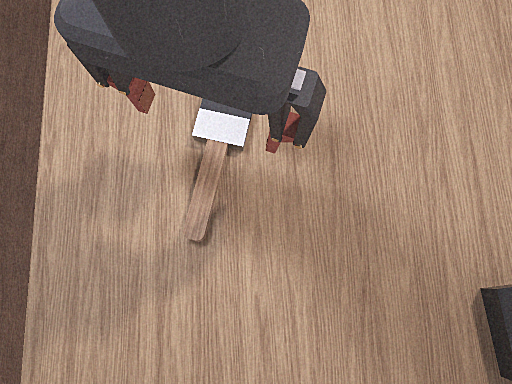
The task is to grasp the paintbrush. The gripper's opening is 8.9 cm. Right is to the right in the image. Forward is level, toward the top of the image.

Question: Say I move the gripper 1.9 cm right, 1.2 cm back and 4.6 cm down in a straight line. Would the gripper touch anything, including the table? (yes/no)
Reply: no
